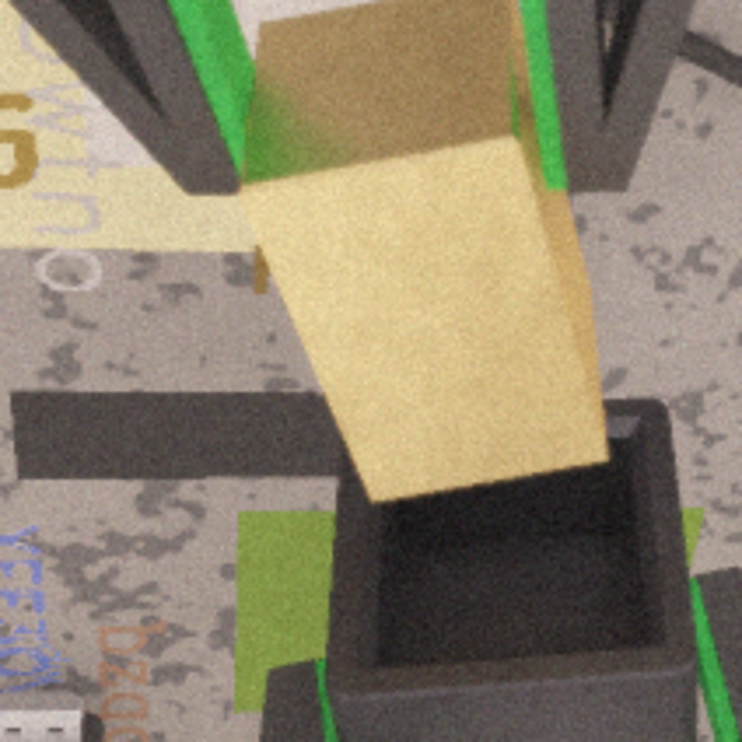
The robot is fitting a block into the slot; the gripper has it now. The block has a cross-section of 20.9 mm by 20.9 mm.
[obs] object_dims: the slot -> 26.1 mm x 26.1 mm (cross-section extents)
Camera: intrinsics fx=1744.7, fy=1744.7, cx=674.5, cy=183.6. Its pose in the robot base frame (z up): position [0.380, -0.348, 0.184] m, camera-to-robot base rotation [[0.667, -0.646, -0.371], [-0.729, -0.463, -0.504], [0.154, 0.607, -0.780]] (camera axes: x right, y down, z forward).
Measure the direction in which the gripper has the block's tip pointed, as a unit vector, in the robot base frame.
[-0.62, -0.78, -0.07]
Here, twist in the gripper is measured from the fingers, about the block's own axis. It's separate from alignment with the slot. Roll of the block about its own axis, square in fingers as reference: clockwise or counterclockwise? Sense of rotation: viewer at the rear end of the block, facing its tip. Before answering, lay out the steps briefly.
Across its tip, its midline runs from (381, 412) to (595, 374)
Square in the fingers, that would run from (382, 403) to (595, 382)
So it's rolled about 6° counterclockwise
Answer: Counterclockwise
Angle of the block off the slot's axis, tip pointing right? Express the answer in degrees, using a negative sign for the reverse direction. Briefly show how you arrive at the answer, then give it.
Tip at (488, 393)
30 mm back along its center line: (406, 153)
If it were straight, that would be at (462, 140)
The difference has a component of 57.1 px left
At about 12.56 px/mm, that's 57.1 / 12.56 = 4.5 mm
Its rear end leans asin(4.5 / 30) = 9° that way, so its tip points right
Answer: 9
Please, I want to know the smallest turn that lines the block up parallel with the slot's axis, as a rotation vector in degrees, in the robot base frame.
[0, 1, -9]
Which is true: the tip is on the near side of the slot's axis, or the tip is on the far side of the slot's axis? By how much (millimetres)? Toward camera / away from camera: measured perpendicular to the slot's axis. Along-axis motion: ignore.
0.8 mm to the near side
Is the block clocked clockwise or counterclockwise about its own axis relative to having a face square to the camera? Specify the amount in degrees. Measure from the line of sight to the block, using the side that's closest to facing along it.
13° clockwise
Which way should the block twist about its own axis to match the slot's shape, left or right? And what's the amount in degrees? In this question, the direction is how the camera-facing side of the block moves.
1° left
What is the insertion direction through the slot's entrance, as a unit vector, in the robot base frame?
[-0.73, -0.68, -0.05]
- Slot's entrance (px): (509, 534)
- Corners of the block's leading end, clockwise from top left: (383, 333), (587, 296), (603, 459), (379, 499)
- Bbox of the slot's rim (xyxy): [372, 427, 649, 655]
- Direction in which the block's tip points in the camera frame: [0.15, 0.72, 0.68]
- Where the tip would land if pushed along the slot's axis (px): (503, 541)
